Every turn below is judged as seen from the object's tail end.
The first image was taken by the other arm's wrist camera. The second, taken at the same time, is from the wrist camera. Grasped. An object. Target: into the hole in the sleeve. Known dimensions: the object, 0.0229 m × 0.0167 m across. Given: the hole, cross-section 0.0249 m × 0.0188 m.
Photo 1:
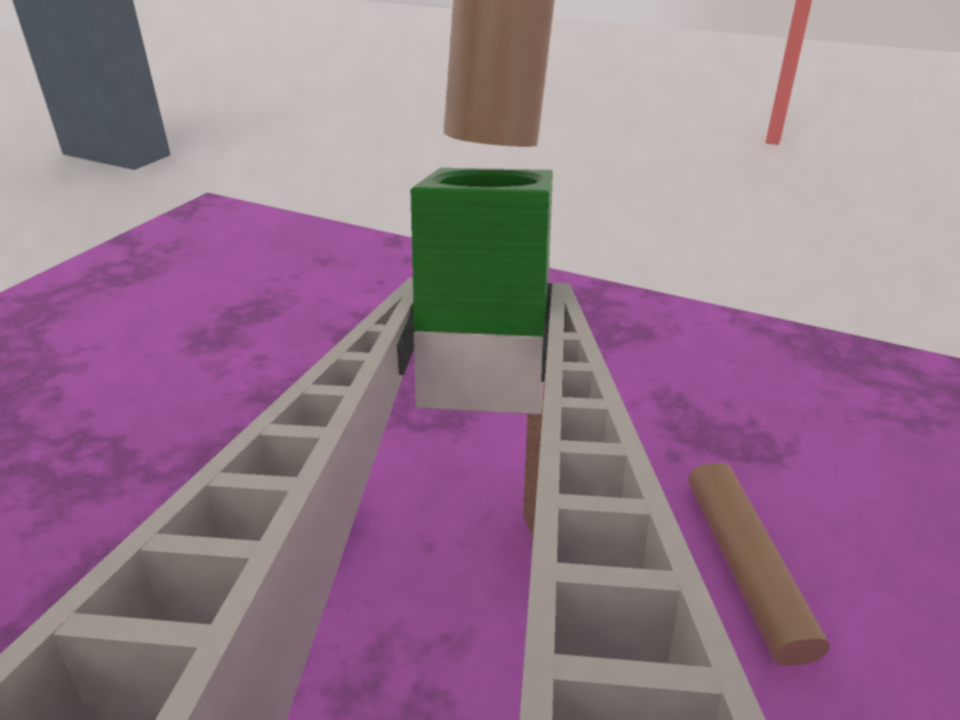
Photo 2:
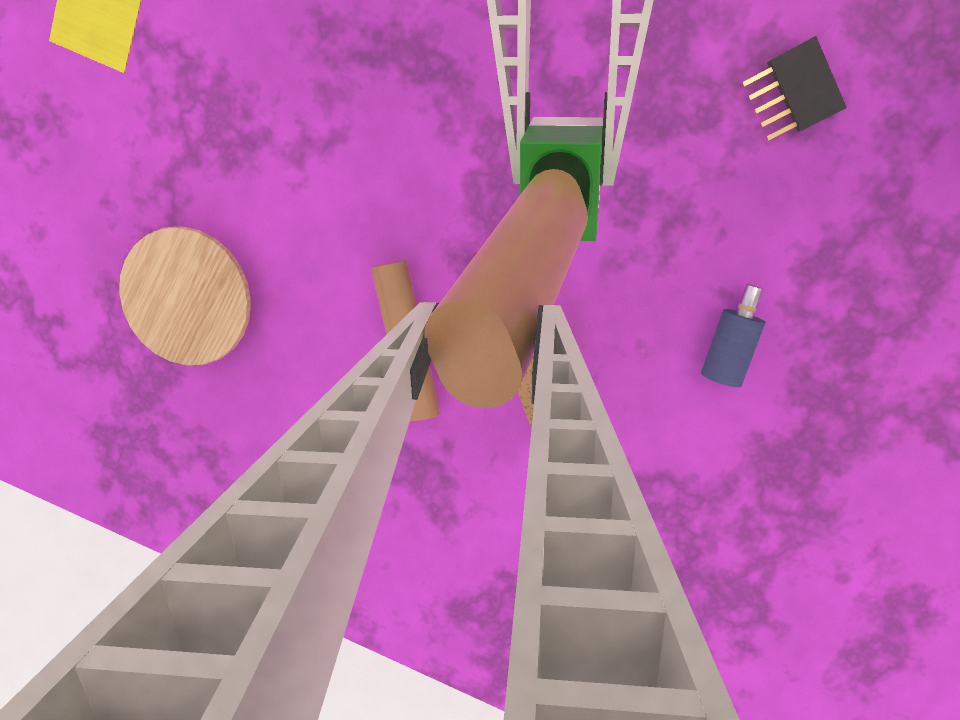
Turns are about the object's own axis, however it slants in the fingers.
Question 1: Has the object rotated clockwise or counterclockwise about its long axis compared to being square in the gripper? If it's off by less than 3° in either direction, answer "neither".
Counterclockwise
